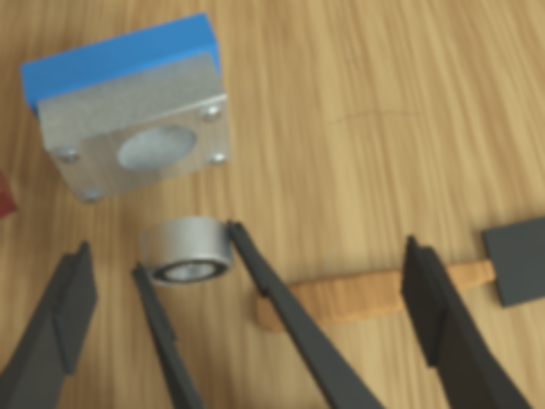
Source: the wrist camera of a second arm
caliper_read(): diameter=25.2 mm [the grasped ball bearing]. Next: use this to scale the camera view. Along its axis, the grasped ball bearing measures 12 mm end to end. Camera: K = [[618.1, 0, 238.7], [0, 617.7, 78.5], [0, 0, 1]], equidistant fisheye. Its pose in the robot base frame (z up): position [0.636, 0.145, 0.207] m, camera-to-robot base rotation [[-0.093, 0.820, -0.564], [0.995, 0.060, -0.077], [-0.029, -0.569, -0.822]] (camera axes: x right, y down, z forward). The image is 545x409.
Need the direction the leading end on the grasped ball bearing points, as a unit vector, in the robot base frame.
[-0.97, -0.25, 0.00]

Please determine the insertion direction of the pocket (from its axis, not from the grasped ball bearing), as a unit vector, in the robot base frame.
[-0.91, -0.41, 0.00]

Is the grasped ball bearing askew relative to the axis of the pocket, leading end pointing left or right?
Right

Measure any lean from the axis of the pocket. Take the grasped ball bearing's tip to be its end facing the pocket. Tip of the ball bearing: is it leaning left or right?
Right.
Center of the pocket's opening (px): (157, 149)
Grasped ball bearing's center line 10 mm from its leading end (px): (189, 266)
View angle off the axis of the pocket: 60°
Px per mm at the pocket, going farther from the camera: 1.6
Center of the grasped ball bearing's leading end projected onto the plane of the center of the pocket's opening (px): (157, 145)
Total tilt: 10°
